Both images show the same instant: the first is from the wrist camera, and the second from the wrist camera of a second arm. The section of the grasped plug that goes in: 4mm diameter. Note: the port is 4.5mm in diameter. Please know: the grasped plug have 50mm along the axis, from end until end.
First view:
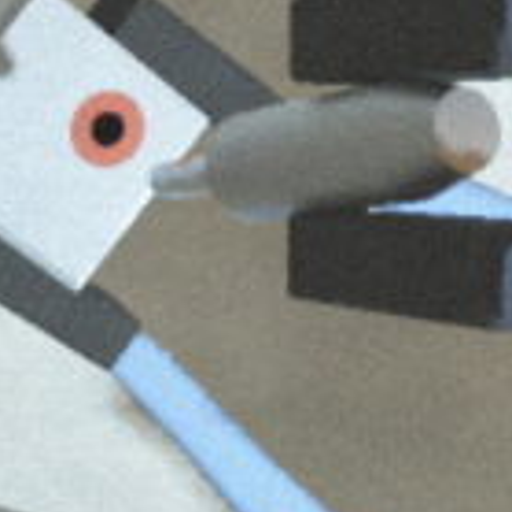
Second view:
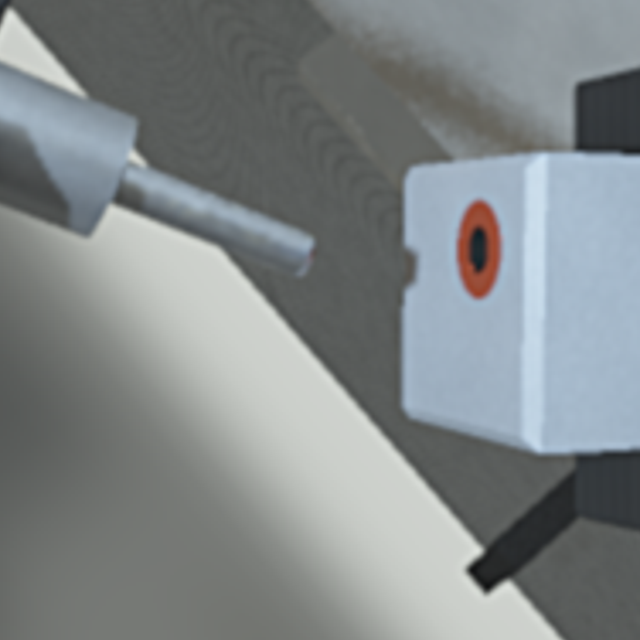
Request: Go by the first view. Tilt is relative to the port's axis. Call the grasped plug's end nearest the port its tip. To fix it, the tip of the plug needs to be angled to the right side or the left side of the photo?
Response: It needs to be angled to the right side.
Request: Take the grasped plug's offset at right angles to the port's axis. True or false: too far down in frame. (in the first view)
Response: True
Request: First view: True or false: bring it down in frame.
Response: False
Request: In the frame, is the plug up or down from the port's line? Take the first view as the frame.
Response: It's down from the line in the frame.
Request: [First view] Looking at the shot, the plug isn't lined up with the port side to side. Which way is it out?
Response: Right
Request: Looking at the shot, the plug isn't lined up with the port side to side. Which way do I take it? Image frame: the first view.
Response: Left
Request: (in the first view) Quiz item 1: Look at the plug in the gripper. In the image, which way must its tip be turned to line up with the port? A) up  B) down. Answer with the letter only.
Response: A
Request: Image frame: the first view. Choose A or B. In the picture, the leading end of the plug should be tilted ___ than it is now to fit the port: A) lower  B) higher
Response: B
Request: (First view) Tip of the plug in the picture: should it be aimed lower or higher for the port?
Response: higher
